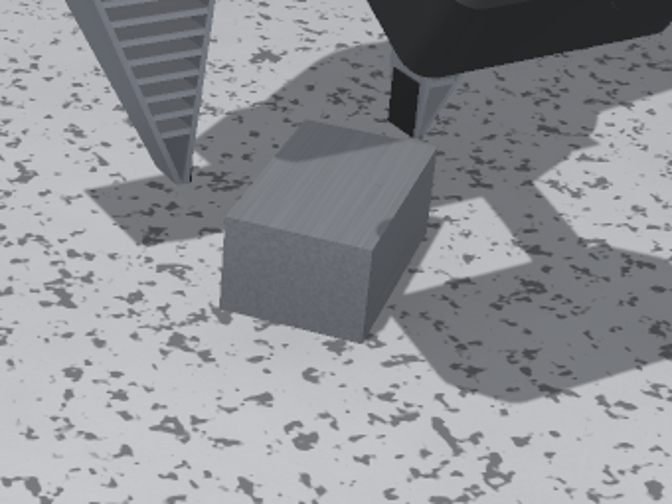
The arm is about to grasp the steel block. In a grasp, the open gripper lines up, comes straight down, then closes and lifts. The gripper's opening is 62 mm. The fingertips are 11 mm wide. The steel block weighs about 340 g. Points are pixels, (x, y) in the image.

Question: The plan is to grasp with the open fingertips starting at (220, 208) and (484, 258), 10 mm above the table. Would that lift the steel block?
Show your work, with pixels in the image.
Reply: Way in: clear.
The fingers overlap it by 13 mm from their tips.
Width at the pads: 33 mm
Once gripped, the pads press on it head-on.
Weight: about 340 g
Center of mass: (331, 225), 0 mm horizontally from the middle of where it's gripped
The pads can hold that.
Answer: Yes
